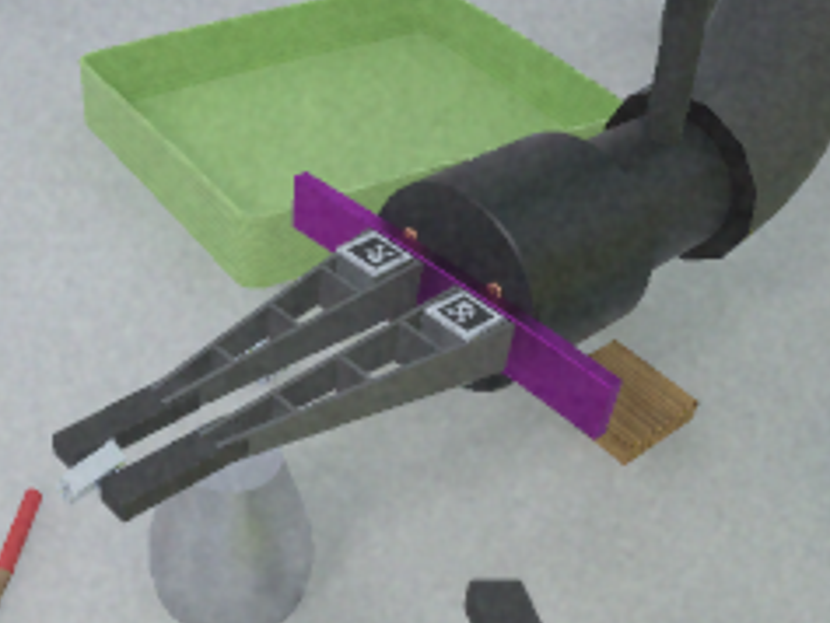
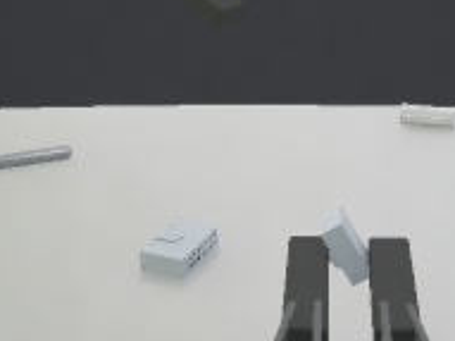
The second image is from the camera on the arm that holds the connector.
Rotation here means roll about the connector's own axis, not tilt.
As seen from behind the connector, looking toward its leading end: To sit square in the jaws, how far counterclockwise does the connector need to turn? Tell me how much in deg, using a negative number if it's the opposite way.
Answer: -31

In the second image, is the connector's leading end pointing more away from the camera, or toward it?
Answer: away

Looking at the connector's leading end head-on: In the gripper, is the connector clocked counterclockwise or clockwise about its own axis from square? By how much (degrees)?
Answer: 31° clockwise

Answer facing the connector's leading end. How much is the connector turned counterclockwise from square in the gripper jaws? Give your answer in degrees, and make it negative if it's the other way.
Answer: -31
